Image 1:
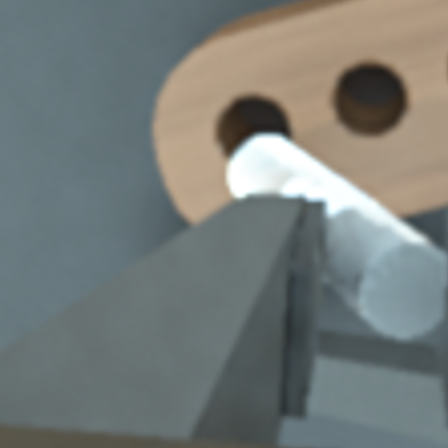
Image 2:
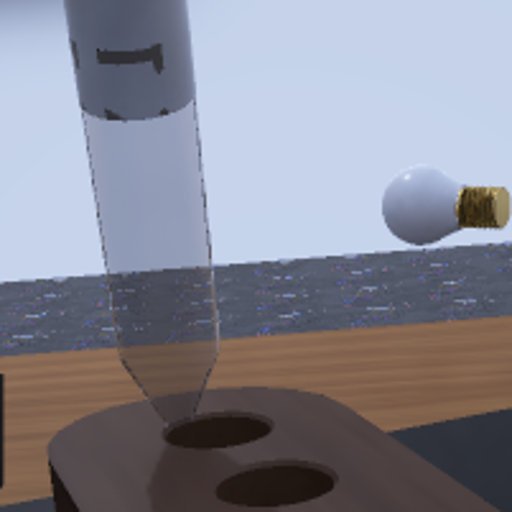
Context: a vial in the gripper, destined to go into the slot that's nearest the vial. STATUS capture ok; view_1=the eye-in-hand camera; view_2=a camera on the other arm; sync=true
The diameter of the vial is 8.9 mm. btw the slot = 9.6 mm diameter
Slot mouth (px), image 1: (254, 133)
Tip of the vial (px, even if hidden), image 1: (252, 161)
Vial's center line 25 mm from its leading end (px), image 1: (301, 202)
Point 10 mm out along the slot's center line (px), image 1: (247, 146)
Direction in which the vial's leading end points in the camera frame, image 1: [-0.26, -0.24, 0.93]
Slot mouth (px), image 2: (217, 429)
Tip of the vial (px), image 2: (178, 422)
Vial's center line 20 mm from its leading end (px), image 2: (154, 225)
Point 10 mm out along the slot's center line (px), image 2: (207, 322)
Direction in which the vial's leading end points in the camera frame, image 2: [0.05, 0.79, 0.61]
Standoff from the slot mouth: 0.9 mm
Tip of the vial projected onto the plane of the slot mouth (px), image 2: (179, 431)
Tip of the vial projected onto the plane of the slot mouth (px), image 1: (252, 159)
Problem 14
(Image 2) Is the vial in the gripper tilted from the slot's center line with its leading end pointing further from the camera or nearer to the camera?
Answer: Further
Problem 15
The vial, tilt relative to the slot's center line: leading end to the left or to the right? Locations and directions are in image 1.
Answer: Left
